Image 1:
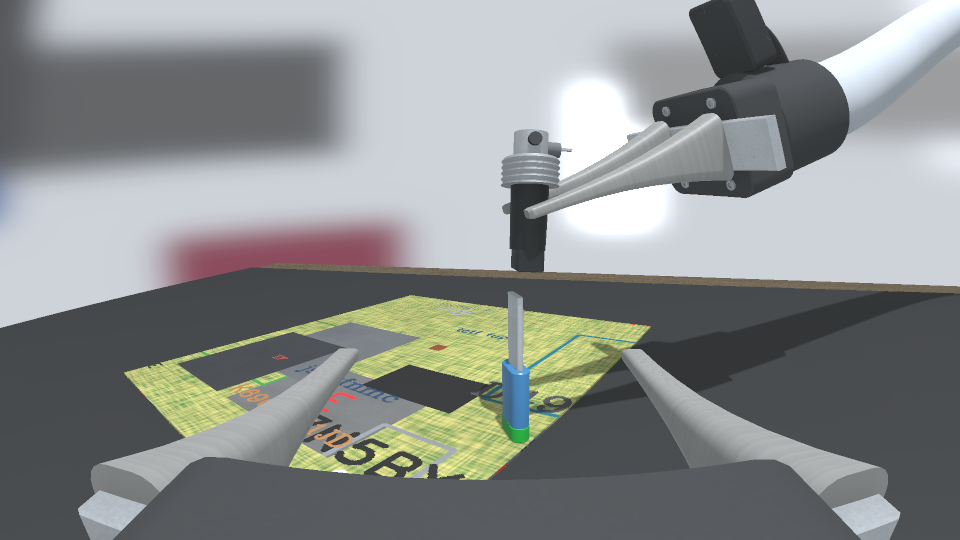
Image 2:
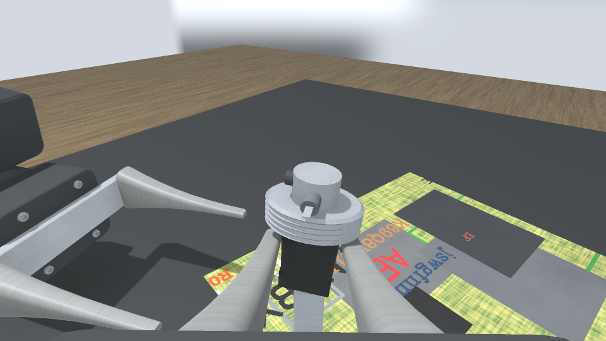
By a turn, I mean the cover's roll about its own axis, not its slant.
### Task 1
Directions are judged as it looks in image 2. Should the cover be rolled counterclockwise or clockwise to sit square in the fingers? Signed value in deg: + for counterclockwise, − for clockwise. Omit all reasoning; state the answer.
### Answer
11
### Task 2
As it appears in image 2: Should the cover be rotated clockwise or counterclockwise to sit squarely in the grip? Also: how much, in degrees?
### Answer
counterclockwise, 11°
